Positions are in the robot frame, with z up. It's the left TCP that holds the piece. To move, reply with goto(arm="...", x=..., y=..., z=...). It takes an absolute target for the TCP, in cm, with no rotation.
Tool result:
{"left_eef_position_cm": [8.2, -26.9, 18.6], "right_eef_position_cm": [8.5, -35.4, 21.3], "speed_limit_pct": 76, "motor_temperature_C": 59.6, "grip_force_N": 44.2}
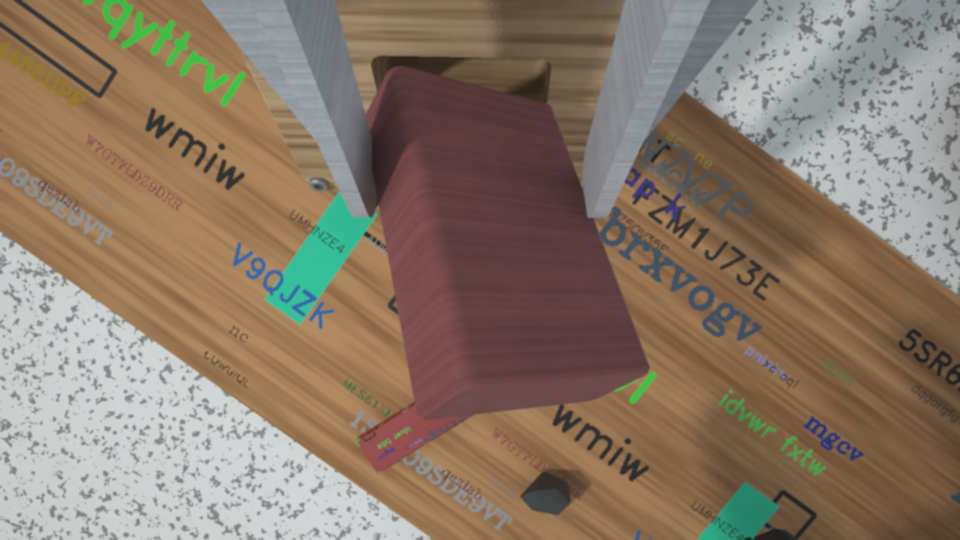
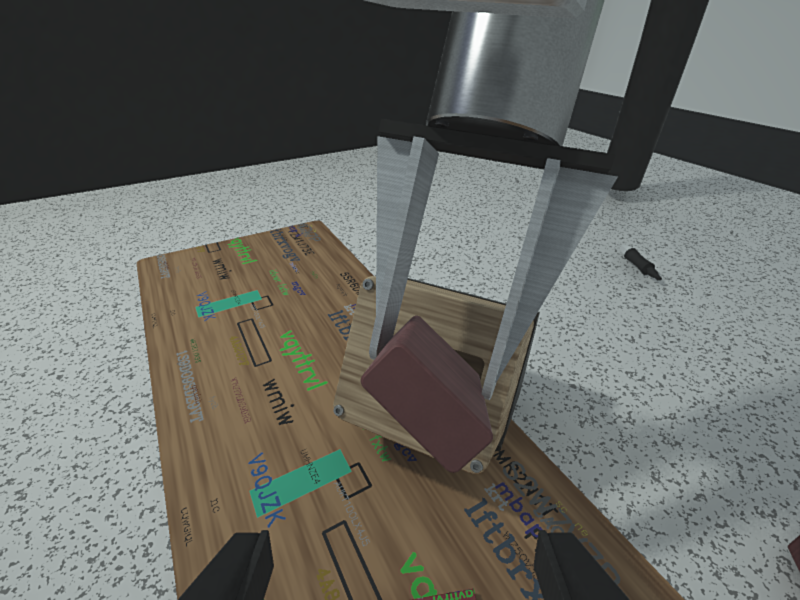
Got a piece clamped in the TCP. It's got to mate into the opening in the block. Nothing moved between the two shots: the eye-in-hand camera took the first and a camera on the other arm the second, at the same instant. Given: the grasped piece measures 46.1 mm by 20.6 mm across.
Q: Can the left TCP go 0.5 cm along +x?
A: goto(arm="left", x=8.7, y=-26.9, z=18.6)
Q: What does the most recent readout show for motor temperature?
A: 59.6 C
